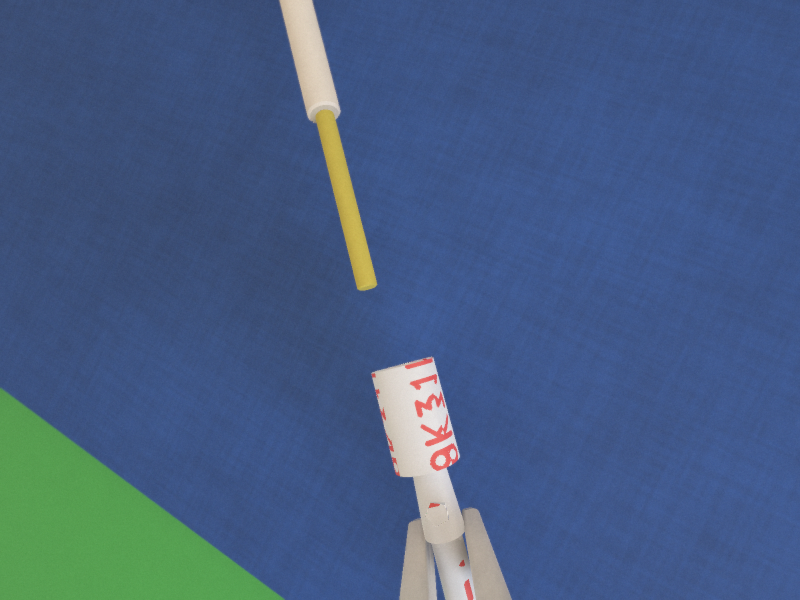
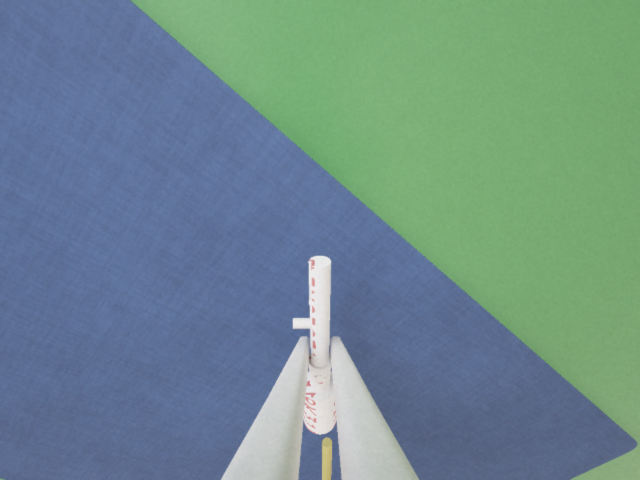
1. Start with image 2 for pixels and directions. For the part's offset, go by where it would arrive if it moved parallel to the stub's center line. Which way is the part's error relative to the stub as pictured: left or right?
Left

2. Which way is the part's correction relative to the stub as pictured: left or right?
Right
